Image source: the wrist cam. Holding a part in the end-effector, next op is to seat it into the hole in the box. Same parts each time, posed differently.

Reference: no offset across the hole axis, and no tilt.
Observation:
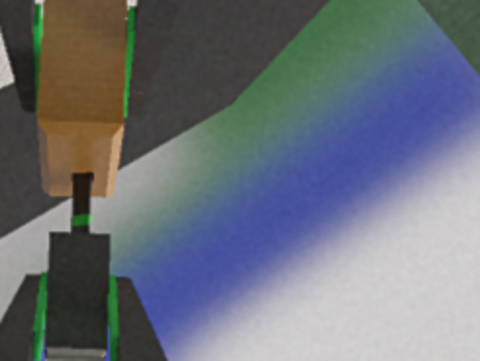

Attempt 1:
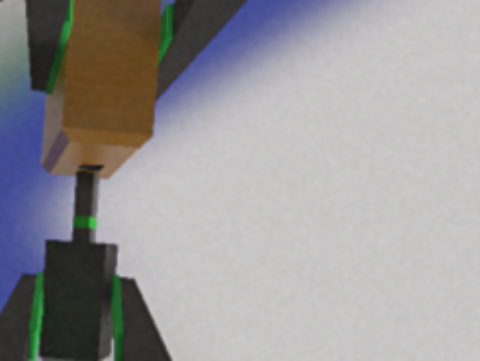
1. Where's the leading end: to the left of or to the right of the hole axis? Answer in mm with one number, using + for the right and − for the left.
-1
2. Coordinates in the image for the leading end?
(87, 172)
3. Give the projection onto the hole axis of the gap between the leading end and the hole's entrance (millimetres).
0

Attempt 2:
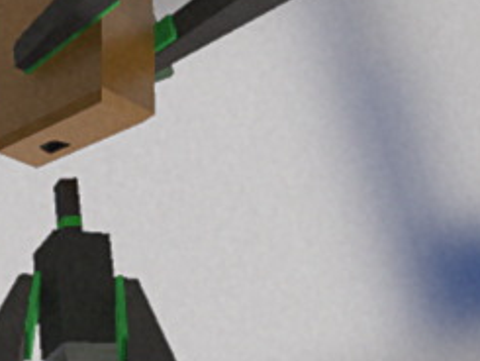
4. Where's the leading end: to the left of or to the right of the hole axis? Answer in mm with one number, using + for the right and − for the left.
3
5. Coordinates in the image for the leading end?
(64, 182)
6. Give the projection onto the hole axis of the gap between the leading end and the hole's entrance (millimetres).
10

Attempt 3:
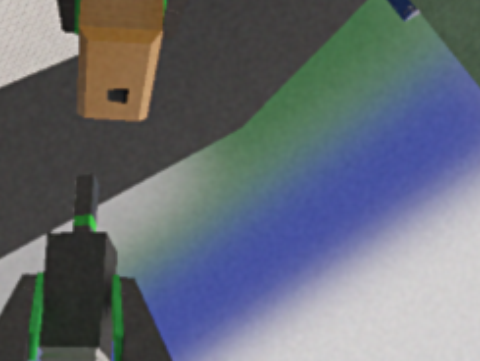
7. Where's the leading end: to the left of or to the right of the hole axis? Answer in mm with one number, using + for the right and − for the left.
-5
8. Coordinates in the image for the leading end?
(87, 179)
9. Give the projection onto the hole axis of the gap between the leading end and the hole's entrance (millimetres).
20

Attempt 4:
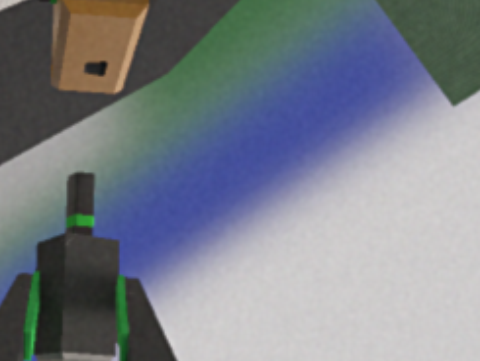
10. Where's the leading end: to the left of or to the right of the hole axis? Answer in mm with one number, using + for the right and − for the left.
-2
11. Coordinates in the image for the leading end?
(80, 175)
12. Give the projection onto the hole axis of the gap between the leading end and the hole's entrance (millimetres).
23

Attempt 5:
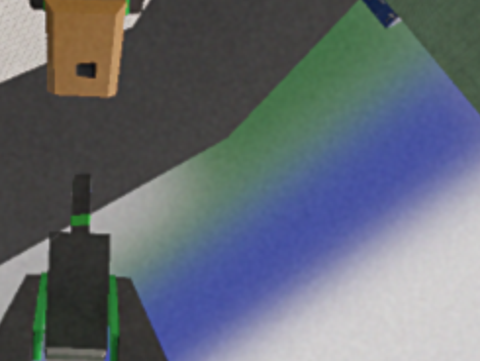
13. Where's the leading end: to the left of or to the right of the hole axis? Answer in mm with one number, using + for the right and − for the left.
0
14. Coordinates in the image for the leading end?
(82, 178)
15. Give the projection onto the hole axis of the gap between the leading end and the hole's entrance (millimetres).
26

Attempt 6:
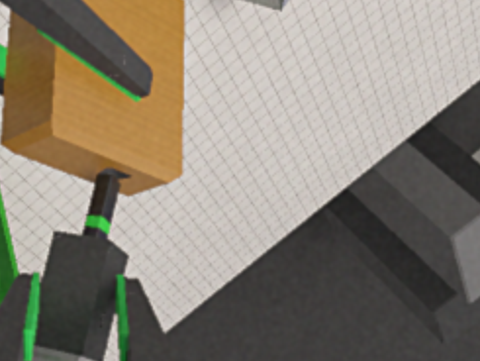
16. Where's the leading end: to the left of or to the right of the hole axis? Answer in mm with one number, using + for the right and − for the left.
-1
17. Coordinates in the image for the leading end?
(108, 178)
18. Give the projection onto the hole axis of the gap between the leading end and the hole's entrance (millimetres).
1

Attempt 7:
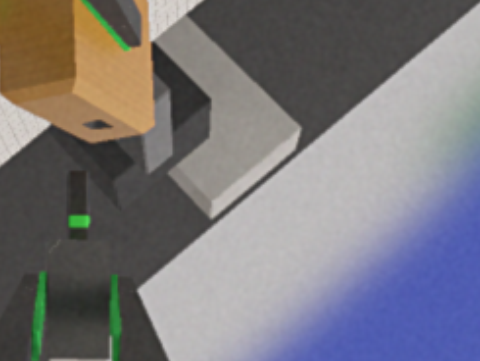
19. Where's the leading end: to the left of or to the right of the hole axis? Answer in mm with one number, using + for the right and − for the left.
-4
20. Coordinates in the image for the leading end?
(78, 172)
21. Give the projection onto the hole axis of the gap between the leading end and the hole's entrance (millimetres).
9
